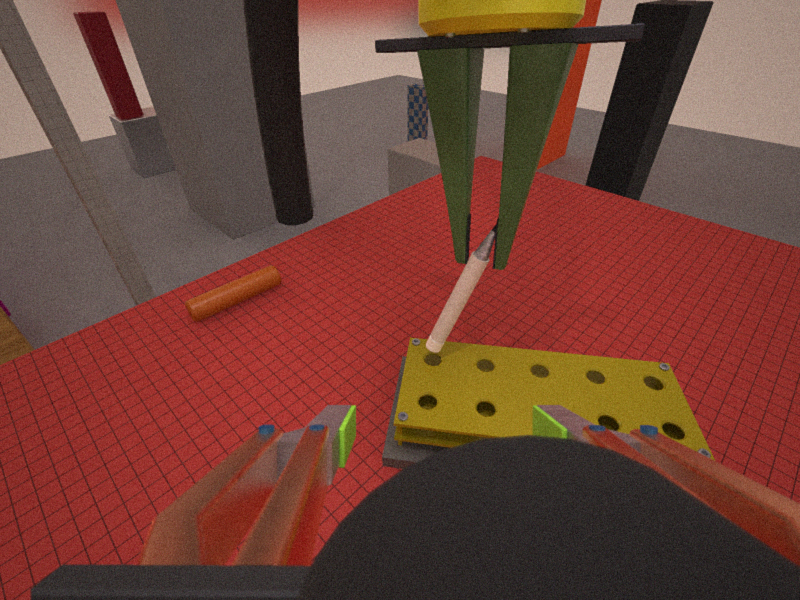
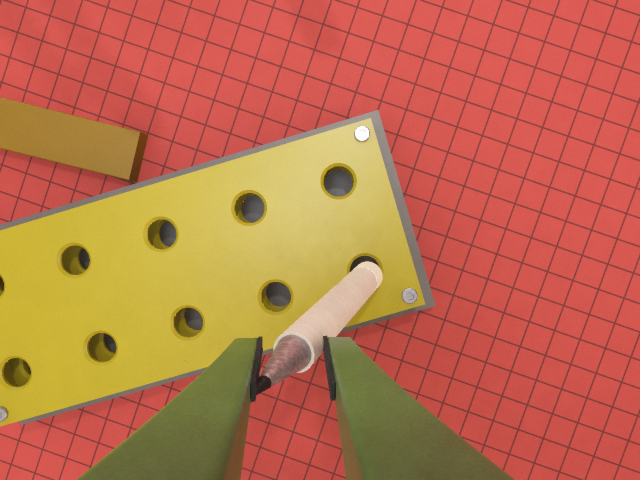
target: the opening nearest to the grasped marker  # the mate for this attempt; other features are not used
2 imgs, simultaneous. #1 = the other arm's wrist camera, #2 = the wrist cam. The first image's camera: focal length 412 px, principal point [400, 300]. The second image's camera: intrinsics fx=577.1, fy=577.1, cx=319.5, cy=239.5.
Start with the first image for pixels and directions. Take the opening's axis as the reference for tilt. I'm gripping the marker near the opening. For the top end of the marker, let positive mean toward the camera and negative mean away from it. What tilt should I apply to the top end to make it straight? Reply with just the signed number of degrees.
3.7

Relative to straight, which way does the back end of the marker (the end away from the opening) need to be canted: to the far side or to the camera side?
Camera side

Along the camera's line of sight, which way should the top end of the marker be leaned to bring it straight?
Toward the camera

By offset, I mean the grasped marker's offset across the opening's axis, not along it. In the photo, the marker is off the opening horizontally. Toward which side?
The left side

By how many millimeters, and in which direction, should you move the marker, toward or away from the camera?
1.1 mm toward the camera

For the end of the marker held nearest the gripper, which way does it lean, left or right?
right

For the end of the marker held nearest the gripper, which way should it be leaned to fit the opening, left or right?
left

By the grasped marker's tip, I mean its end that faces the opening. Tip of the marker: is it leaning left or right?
Left.
